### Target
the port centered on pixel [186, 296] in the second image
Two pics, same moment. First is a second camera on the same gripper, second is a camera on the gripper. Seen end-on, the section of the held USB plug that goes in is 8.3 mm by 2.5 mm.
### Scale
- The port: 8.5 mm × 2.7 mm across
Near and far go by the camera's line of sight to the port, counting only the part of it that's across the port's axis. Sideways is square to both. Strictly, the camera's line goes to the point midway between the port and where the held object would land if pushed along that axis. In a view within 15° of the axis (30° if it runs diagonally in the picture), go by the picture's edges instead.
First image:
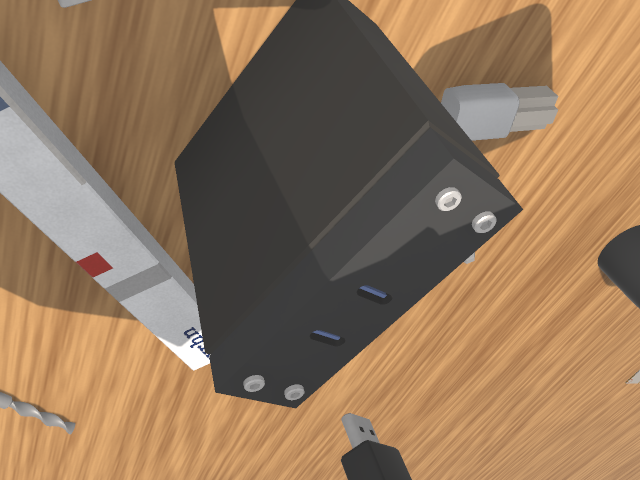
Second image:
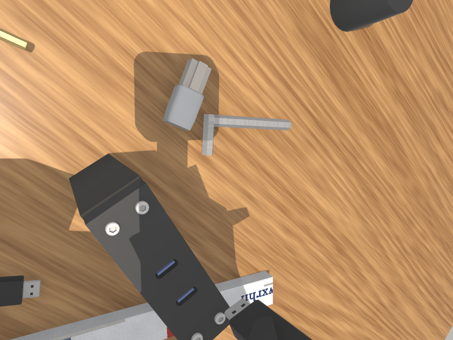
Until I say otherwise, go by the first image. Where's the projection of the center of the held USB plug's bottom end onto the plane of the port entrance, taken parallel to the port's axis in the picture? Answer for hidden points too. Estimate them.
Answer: x=338, y=371
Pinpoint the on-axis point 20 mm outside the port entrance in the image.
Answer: x=361, y=435
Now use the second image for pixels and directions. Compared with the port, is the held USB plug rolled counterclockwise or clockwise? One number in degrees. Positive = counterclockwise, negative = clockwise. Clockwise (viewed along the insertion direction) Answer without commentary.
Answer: -10
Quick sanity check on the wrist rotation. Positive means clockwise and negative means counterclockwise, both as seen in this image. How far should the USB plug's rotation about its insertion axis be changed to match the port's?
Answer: -10°
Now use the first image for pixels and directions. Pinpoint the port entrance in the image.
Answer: x=327, y=338
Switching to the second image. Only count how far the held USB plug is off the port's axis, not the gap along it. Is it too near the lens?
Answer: No
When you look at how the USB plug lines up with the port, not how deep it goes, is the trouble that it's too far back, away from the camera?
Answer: Yes
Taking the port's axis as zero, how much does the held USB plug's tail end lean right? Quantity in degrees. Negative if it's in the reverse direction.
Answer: 4
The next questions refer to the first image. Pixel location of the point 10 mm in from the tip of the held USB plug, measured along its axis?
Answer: x=375, y=468
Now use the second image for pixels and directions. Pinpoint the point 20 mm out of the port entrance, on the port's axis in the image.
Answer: x=211, y=329
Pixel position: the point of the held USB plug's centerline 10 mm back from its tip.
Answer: x=251, y=321
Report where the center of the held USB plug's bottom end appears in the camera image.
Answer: x=234, y=307
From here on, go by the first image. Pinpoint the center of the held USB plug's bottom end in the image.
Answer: x=355, y=418
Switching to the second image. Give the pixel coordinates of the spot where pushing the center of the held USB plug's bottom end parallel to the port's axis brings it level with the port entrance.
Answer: x=220, y=291
